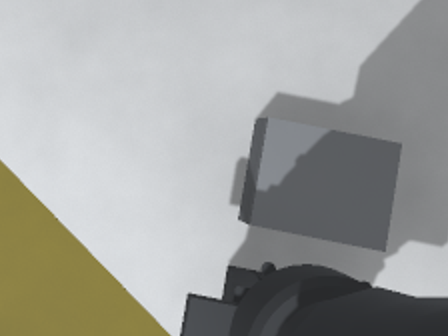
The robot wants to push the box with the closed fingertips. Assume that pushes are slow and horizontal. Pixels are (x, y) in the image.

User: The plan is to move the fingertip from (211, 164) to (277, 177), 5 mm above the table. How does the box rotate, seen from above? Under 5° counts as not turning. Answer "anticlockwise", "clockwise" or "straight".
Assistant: straight
